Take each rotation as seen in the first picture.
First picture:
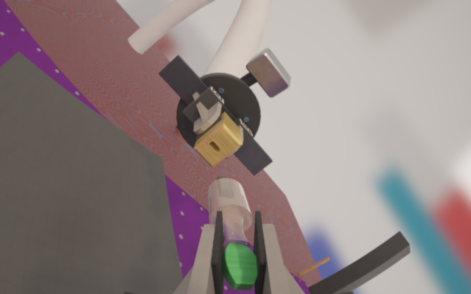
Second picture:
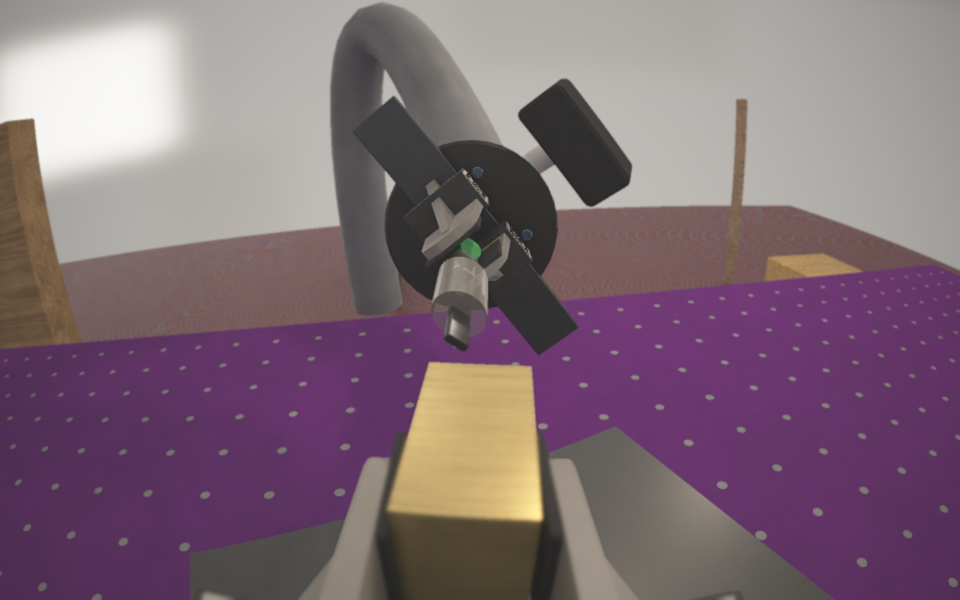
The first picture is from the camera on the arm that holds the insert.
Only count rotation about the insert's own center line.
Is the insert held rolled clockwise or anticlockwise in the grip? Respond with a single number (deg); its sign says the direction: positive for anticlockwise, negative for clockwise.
-14
